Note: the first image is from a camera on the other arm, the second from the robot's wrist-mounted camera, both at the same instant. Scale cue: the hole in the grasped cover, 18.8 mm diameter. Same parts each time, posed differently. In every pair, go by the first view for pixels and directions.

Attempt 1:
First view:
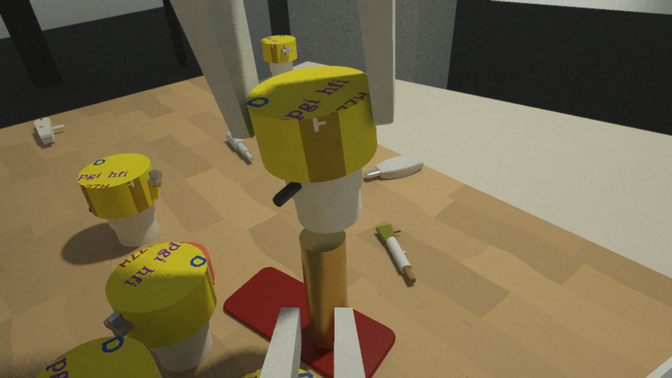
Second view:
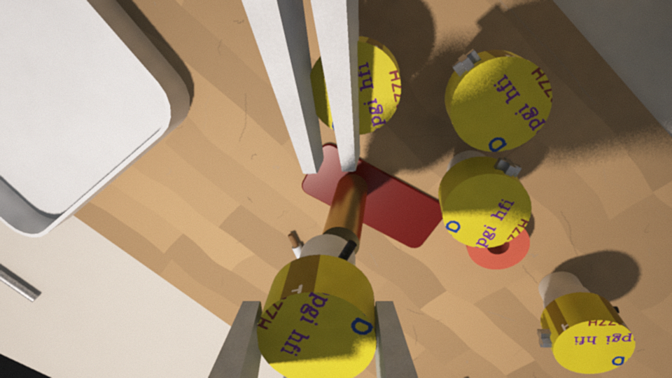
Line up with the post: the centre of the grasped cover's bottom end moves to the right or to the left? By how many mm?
left, 3.4 mm

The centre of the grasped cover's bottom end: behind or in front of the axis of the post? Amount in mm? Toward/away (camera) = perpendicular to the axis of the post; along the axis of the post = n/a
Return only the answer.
in front, 1.4 mm

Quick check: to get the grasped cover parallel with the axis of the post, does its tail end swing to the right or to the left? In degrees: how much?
right, 5°

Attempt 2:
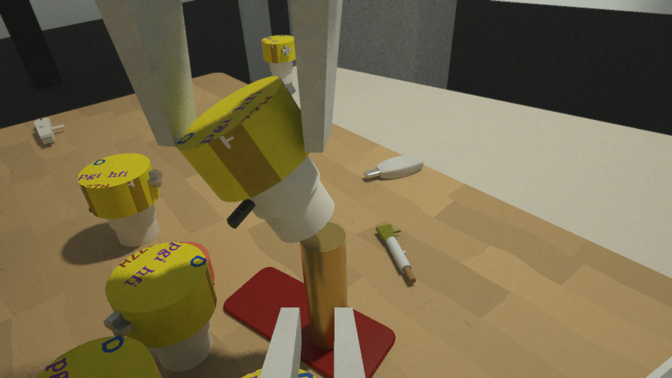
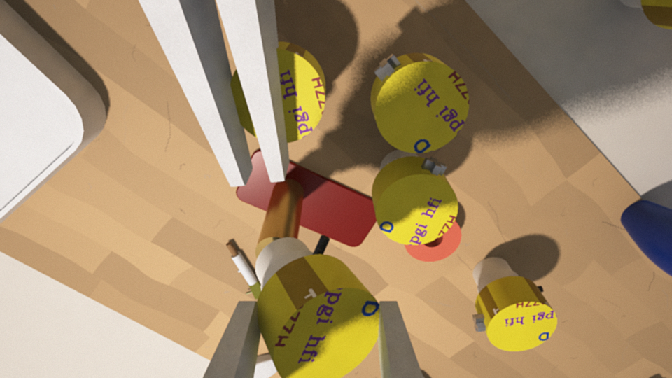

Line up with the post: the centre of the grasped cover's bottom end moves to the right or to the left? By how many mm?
right, 5.6 mm

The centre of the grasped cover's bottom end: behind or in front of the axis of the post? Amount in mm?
in front, 2.6 mm

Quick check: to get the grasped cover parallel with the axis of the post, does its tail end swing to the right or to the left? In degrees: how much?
right, 25°

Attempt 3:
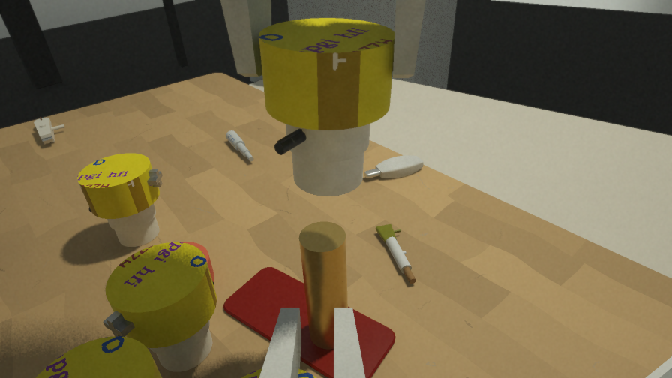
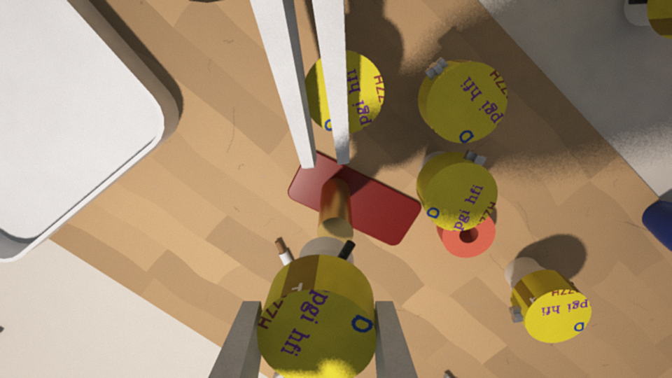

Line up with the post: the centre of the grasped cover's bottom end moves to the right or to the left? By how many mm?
left, 3.5 mm

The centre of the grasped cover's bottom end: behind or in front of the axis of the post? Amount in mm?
in front, 2.3 mm

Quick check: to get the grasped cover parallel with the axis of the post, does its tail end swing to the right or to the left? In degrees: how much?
left, 2°

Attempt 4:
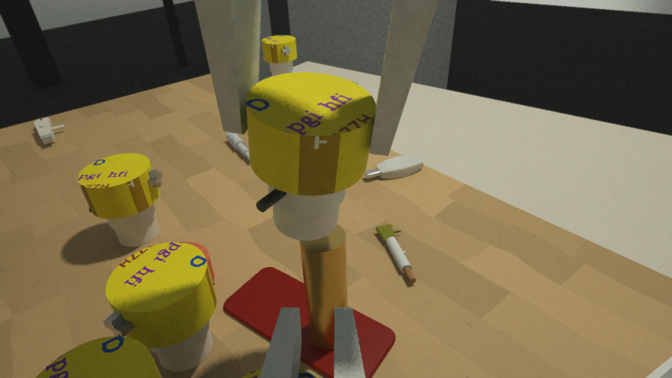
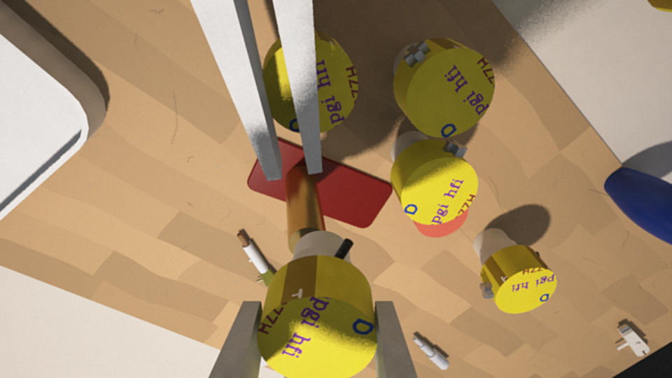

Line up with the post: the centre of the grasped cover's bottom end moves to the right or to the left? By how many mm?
right, 5.7 mm

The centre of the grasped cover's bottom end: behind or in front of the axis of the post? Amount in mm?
in front, 1.7 mm

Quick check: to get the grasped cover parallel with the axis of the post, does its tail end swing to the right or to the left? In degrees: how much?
left, 6°
